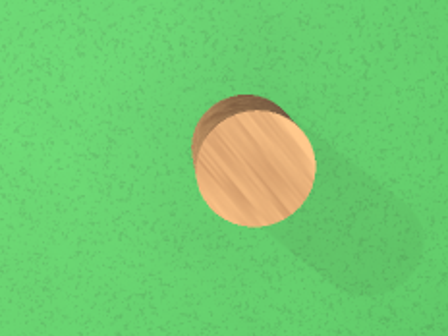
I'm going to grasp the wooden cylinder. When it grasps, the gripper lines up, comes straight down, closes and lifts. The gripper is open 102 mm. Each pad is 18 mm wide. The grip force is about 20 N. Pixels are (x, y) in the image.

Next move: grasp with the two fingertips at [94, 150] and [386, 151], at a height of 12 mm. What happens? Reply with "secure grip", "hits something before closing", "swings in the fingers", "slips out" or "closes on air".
secure grip
